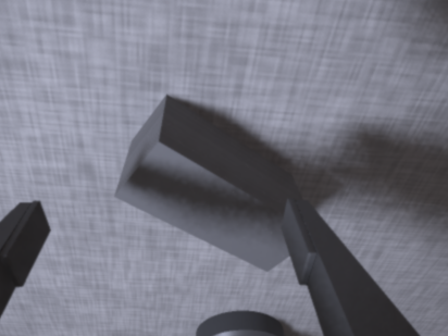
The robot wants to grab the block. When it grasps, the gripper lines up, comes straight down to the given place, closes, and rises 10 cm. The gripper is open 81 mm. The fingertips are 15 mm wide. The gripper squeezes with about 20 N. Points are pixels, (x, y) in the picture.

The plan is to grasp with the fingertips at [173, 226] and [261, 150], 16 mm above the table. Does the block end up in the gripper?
Yes
